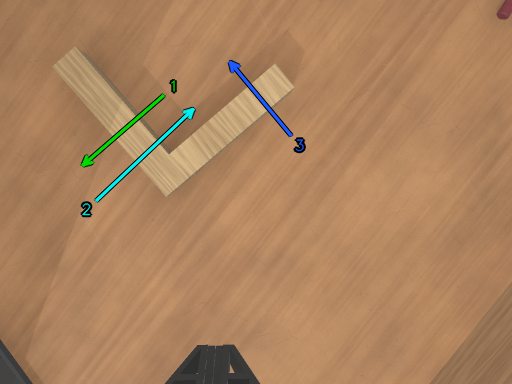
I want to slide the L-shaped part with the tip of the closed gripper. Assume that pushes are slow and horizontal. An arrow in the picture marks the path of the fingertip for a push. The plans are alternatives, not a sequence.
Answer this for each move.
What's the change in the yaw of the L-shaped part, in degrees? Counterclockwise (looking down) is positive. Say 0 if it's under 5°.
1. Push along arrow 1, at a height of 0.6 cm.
31
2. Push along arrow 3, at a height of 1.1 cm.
30
